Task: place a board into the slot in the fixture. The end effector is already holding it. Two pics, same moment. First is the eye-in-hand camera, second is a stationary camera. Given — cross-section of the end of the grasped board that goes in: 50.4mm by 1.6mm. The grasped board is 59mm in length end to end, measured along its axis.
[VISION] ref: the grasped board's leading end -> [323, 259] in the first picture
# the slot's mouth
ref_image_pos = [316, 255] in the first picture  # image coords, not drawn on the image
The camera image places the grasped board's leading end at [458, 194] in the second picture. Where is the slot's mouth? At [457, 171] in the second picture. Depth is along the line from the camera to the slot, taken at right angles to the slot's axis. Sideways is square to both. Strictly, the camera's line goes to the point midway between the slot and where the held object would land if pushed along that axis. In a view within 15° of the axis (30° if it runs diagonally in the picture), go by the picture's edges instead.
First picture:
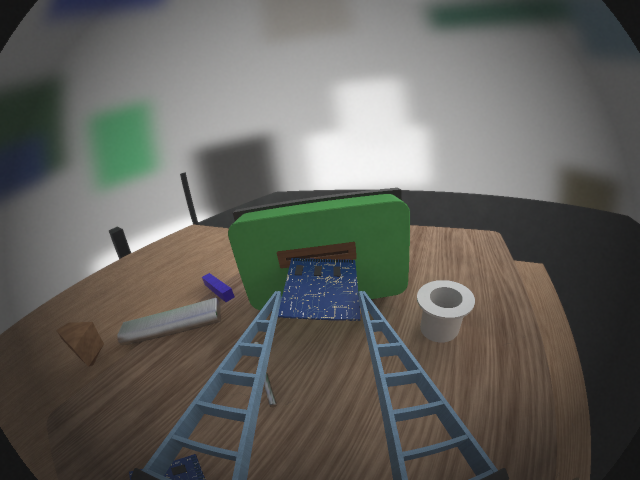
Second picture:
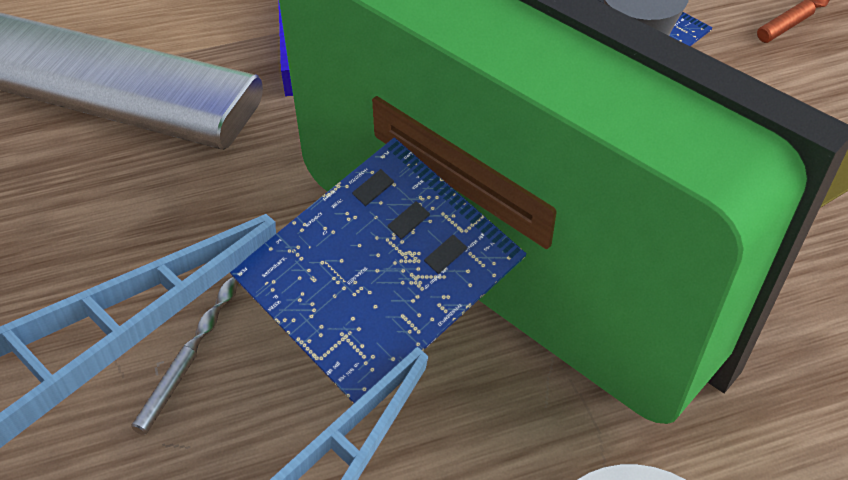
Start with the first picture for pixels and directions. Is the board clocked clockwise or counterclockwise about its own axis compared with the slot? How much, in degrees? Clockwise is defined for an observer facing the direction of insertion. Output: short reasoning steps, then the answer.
Across its leading end, its midline runs from [292, 258] to [354, 260]
Matched to the slot, that would run from [293, 261] to [354, 257]
So it's rolled about 8° clockwise
Final answer: 8° clockwise
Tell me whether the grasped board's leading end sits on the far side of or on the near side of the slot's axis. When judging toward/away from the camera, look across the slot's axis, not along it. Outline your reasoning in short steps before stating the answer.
The first picture: leading end at [323, 259], slot at [316, 255]
The second picture: leading end at [458, 194], slot at [457, 171]
Let g be the gap along the axis, d the offset away from the first picture's camera, and s the offset to the right in the first picture
s ≈ 5.2 mm
In the first picture it looks 2.8 mm out along the axis: 0.44 g + 0.9 d - 0.03 s = 2.8
In the second picture it looks 3.6 mm out along the axis: 0.85 g + 0.48 d - 0.22 s = 3.6
Solving: g = 5.1 mm, d = 0.8 mm
Final answer: far side
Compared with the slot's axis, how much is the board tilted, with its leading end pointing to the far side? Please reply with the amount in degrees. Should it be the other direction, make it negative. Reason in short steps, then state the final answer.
Leading end at [323, 259]
50 mm back along its center line: [319, 308]
If it were straight, that would be at [324, 297]
The difference has a component of 12.0 px to the far side
At about 1.27 px/mm, that's 12.0 / 1.27 = 9.4 mm
Its tail end leans asin(9.4 / 50) = 11° that way, so its leading end points to the near side
Final answer: -11
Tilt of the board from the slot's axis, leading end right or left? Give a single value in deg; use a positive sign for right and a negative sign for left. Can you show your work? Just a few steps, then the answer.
Leading end at [323, 259]
50 mm back along its center line: [319, 308]
If it were straight, that would be at [324, 297]
The difference has a component of 4.6 px left
At about 1.63 px/mm, that's 4.6 / 1.63 = 2.8 mm
Its tail end leans asin(2.8 / 50) = 3° that way, so its leading end points right
Final answer: 3
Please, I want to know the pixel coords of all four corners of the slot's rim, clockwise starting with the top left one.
[285, 258], [347, 250], [348, 253], [286, 260]
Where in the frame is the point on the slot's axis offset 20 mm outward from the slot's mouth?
[316, 267]
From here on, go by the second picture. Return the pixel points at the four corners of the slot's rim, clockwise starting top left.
[389, 124], [531, 215], [530, 221], [389, 130]
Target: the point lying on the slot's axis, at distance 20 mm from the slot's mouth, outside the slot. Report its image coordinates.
[406, 211]
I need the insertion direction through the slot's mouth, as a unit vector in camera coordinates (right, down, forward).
[0.68, -0.57, 0.47]
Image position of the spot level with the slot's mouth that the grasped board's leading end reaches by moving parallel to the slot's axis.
[471, 184]
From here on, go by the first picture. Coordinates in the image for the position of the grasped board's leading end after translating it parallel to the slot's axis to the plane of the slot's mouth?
[323, 256]
